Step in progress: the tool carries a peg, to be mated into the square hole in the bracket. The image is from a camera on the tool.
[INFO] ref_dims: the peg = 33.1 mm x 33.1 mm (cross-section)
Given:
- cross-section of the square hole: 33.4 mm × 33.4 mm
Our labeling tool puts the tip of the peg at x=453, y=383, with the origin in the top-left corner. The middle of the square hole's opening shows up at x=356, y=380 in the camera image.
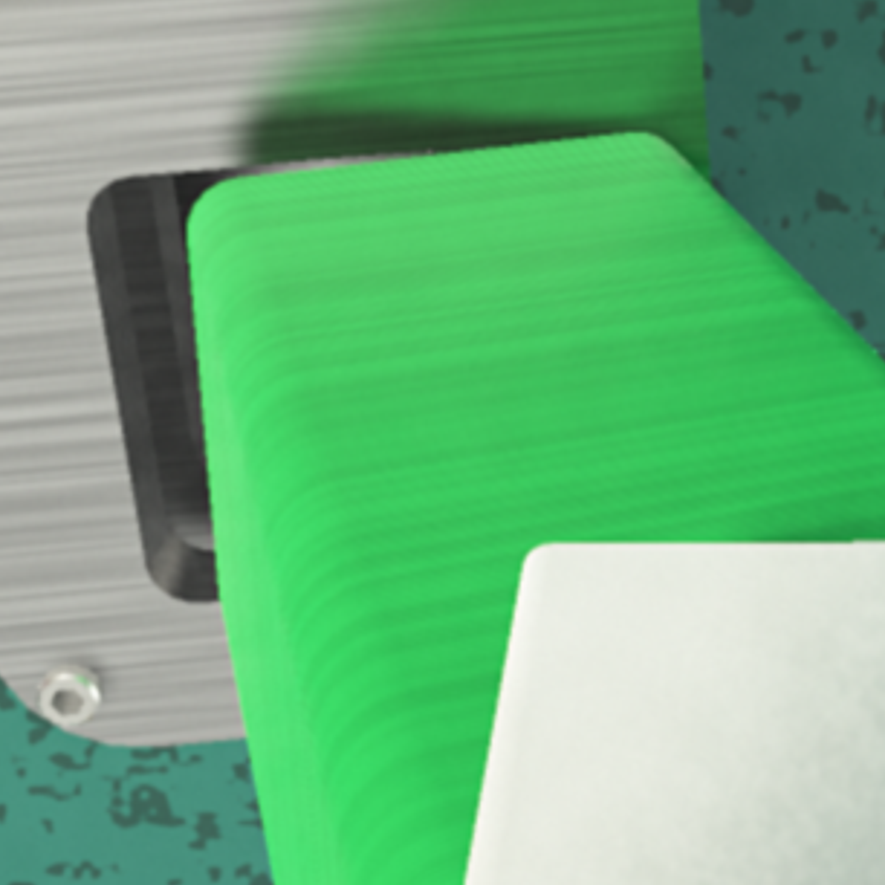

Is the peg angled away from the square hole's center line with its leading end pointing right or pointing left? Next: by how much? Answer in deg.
Left, 14.5°
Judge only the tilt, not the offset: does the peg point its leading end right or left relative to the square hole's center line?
Left
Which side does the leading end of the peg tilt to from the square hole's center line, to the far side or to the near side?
Far side
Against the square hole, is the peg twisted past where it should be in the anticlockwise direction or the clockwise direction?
clockwise
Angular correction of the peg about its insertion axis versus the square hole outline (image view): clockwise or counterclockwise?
counterclockwise
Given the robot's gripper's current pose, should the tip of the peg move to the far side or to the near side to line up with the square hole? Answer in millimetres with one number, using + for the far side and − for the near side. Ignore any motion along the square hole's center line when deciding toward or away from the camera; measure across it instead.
3
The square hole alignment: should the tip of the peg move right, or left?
Left
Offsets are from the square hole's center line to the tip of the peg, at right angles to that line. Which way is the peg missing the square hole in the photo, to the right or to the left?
It's missing it to the right.
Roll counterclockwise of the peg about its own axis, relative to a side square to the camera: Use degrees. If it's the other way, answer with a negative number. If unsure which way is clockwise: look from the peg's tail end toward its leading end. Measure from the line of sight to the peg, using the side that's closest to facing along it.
-20.8
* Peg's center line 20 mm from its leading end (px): x=521, y=520
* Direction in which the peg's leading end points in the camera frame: [-0.35, -0.26, 0.90]
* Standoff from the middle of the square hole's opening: 5 mm
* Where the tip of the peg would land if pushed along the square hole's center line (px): x=458, y=352
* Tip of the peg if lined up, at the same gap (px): x=349, y=412
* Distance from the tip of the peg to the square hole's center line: 7 mm
